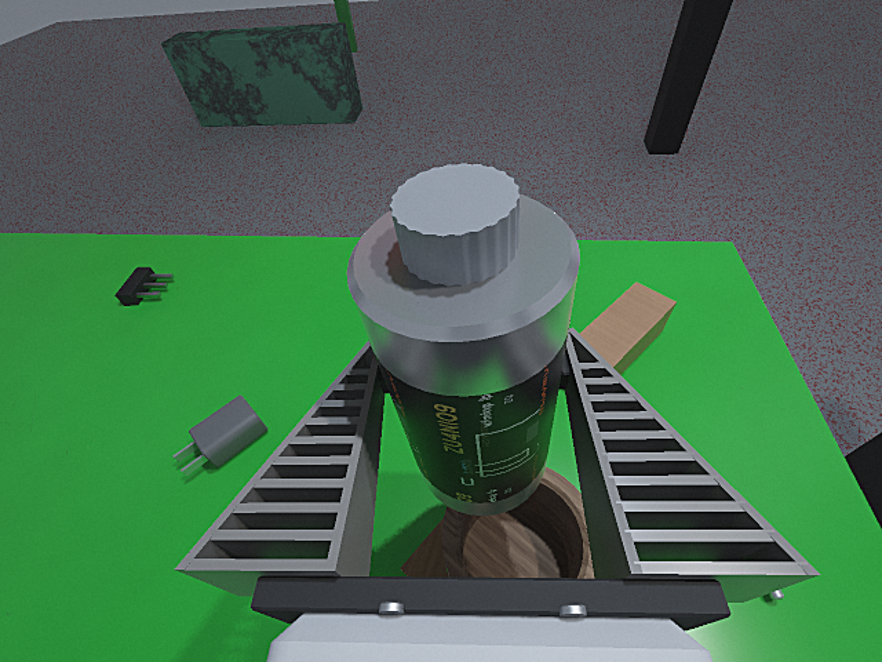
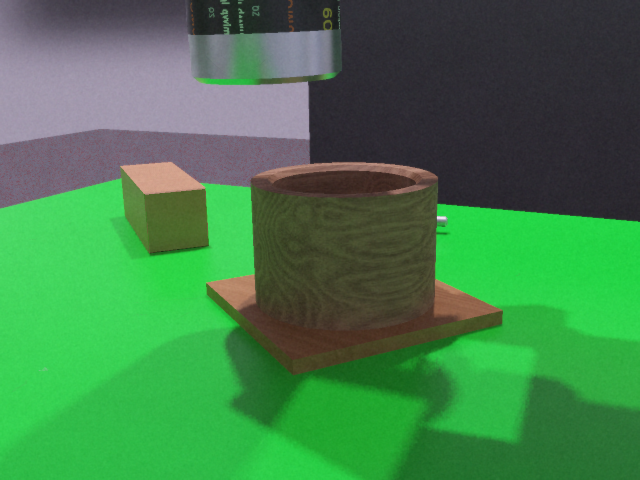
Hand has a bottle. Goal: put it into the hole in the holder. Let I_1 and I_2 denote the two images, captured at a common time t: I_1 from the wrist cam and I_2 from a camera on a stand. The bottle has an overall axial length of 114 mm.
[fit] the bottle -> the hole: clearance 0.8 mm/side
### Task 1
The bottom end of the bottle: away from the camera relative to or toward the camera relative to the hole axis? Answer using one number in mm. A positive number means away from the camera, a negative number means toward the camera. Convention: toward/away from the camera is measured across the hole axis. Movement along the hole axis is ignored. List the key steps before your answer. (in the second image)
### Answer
The second image: lower end at [267, 77], hole at [343, 177]
The first image: lower end at [481, 451], hole at [520, 535]
Let g be the gap along the axis, d the offset away from the second image's camera, and s the offset to the right in the second image
s ≈ -26.1 mm
In the second image it looks 34.2 mm out along the axis: 0.98 g + 0.19 d + 0.01 s = 34.2
In the first image it looks -21.9 mm across the axis (right is positive): 0.75 d + 0.66 s = -21.9
Solving: g = 36.4 mm, d = -6.2 mm
=> -6.2
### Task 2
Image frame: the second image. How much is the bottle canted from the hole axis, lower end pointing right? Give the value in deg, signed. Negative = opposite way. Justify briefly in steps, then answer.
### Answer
Lower end at [267, 77]
20 mm back along its center line: [264, 16]
If it were straight, that would be at [265, 16]
The difference has a component of 1.1 px left
At about 3.01 px/mm, that's 1.1 / 3.01 = 0.4 mm
Its rear end leans asin(0.4 / 20) = 1° that way, so its lower end points right
=> 1
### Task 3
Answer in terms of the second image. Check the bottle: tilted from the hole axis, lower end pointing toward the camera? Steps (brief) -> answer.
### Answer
If it were straight, the bottle would be seen about 87° from end-on
It's seen about 85° from end-on
Its rear end leans 87 - 85 = 2° toward the camera, so its lower end points away from the camera
=> No
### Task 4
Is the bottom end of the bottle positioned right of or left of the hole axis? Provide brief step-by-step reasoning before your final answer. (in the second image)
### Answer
Lower end at [267, 77], hole at [343, 177]
Gap along the axis ≈ 36.2 mm
Pushed straight in, it lands at [271, 182]
Its miss has a component of 72.5 px left
Scale that way ≈ 2.78 px/mm
Offset = 72.5 / 2.78 = 26.1 mm
=> Left
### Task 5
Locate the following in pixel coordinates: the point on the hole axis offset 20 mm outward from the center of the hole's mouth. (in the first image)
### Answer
[523, 521]
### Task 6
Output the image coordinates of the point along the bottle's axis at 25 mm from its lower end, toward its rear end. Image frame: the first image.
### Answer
[477, 420]
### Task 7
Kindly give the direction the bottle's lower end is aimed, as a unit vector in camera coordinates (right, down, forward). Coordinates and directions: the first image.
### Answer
[0.12, 0.65, 0.75]
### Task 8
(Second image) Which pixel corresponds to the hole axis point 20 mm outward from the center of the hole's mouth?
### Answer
[343, 122]
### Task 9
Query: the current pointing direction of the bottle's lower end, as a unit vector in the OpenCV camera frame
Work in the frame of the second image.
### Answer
[0.03, 0.95, 0.31]
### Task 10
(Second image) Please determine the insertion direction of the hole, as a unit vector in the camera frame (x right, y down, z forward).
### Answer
[0.02, 0.96, 0.27]
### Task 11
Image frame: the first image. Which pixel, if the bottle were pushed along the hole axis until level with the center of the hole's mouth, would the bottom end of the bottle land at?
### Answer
[481, 485]
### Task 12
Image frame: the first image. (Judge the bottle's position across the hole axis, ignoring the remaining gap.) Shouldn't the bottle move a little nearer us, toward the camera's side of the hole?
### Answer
Yes
